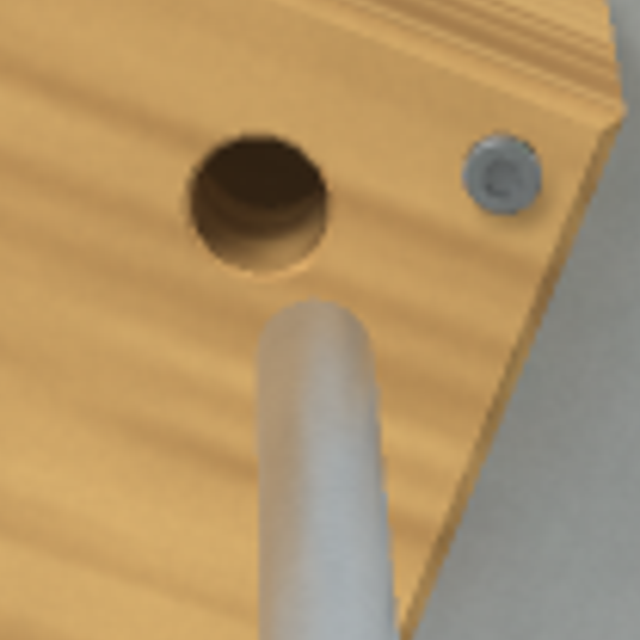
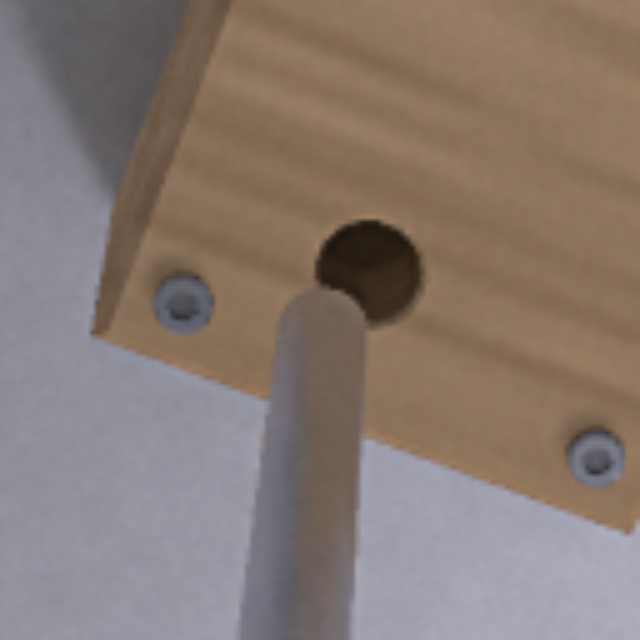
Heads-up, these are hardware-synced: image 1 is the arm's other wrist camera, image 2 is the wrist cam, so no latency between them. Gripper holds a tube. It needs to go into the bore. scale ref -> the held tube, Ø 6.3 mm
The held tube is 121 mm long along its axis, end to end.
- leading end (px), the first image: (315,356)
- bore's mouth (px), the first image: (260,207)
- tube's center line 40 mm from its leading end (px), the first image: (327,621)
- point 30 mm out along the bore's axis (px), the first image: (240,365)
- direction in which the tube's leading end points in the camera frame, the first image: [-0.15, -0.42, 0.89]
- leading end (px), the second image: (323,331)
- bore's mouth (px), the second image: (368,273)
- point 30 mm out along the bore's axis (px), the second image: (377,402)
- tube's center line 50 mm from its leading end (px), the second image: (297,603)
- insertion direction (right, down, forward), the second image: [-0.11, -0.42, 0.90]
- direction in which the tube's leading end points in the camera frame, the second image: [-0.07, -0.42, 0.90]
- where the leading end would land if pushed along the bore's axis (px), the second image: (320,244)
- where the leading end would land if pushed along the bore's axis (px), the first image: (323,245)

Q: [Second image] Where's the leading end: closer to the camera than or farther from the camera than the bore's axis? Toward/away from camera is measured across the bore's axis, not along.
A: closer

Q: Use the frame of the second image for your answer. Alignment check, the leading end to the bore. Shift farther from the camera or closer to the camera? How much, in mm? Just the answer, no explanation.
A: farther, 2.4 mm

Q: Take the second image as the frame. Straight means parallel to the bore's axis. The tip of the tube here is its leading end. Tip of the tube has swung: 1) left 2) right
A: 2

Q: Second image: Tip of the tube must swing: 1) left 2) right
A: 1
